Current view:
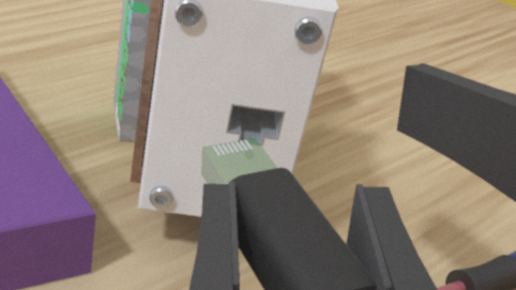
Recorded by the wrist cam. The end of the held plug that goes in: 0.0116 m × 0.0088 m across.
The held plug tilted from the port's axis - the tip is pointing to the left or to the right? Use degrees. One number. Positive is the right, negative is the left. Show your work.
Tip at [227, 155]
30 mm back along its center line: [289, 246]
If it were straight, that would be at [230, 244]
The difference has a component of 58.9 px to the right
At about 5.68 px/mm, that's 58.9 / 5.68 = 10.4 mm
Its rear end leans asin(10.4 / 30) = 20° that way, so its tip points to the left
Answer: -20
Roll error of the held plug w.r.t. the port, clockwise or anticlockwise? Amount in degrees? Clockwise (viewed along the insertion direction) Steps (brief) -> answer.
Across its tip, its midline runs from [201, 160] to [253, 150]
Matched to the port, that would run from [201, 156] to [252, 153]
So it's rolled about 8° anticlockwise
Answer: anticlockwise, 8°
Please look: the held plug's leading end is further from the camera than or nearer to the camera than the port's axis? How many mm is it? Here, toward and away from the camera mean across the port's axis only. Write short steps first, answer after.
Tip at [227, 155], port at [255, 122]
Gap along the axis ≈ 24.1 mm
Pushed straight in, it lands at [225, 101]
Its miss has a component of 23.3 px nearer to the camera
Scale that way ≈ 3.81 px/mm
Offset = 23.3 / 3.81 = 6.1 mm
Answer: nearer, 6.1 mm
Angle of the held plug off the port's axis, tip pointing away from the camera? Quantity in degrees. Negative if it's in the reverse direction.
-6
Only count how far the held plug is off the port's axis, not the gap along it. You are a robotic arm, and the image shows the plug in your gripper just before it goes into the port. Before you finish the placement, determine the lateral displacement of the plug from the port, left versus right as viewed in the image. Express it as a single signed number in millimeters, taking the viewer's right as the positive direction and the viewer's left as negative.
-6.6 mm
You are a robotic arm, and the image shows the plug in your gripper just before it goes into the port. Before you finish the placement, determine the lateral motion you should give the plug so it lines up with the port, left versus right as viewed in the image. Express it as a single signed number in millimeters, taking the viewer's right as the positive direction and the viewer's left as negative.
+6.6 mm
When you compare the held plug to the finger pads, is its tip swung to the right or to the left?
left
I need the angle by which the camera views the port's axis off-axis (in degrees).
29°
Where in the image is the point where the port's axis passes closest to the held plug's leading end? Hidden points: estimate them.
[260, 177]
